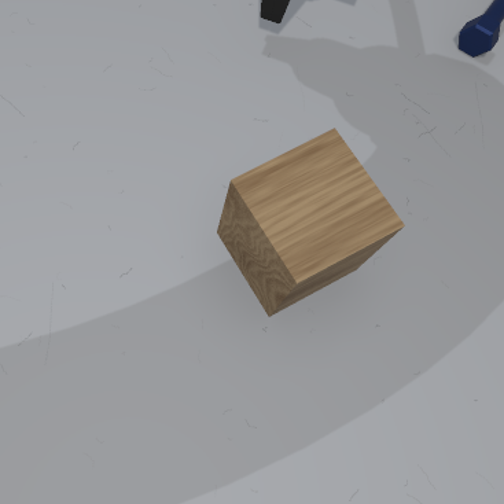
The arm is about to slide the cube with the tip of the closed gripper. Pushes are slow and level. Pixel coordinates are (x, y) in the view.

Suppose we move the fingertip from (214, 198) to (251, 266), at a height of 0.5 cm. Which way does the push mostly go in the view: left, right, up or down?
down

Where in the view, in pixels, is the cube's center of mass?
(299, 229)

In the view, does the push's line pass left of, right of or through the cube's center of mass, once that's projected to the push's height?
Left of it

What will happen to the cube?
It slides, and turns counterclockwise by about 45° (seen from above).
